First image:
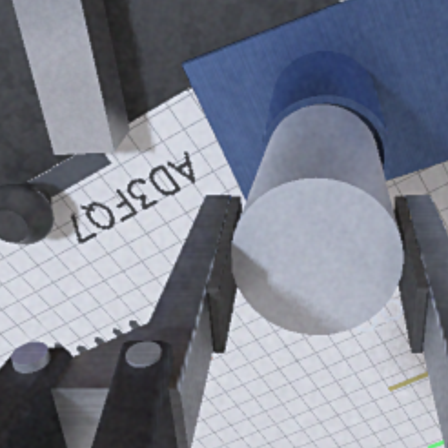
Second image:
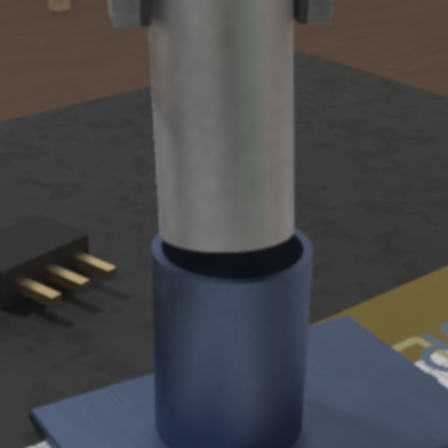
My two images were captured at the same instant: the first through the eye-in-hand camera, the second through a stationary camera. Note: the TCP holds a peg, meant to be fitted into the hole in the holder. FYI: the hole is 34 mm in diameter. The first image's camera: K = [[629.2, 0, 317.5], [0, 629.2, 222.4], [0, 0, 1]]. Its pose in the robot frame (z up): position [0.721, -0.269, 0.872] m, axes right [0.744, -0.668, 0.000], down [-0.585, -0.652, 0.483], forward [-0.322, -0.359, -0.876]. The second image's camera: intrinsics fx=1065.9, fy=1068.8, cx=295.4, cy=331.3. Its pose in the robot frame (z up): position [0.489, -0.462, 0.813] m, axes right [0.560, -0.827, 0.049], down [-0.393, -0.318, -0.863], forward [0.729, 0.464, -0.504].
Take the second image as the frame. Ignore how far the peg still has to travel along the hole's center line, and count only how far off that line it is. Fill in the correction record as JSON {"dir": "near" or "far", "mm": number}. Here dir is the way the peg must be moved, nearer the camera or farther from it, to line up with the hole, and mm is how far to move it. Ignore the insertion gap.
{"dir": "near", "mm": 1.0}
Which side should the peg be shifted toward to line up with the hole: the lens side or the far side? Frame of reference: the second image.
the lens side
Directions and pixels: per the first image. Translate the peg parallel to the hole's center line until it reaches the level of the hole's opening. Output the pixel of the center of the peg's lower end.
(322, 155)
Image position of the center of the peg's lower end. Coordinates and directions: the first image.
(322, 160)
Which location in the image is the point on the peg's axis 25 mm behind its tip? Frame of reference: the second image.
(224, 125)
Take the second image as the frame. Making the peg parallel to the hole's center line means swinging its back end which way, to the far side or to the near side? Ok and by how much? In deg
7° to the near side
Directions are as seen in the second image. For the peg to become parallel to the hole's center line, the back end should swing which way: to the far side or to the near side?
near side
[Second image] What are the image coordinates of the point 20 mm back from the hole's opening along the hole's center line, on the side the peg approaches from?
(234, 167)
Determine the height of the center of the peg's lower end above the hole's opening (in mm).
3.7
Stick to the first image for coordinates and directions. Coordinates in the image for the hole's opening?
(326, 159)
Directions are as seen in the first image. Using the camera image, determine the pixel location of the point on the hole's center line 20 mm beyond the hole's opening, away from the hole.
(327, 189)
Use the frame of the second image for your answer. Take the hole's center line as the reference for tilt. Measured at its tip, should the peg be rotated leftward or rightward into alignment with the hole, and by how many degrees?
Leftward, 3°
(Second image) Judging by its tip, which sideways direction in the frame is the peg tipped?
Right
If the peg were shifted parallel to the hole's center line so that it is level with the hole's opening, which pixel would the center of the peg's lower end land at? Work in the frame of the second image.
(226, 244)
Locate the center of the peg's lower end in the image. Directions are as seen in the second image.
(227, 230)
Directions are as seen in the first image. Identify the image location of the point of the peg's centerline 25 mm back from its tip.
(320, 187)
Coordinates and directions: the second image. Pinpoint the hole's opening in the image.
(232, 246)
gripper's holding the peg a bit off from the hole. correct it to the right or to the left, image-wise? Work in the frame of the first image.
to the right
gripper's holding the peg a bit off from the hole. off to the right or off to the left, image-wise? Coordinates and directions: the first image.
to the left
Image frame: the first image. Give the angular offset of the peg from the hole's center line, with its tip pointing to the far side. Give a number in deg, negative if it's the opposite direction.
8
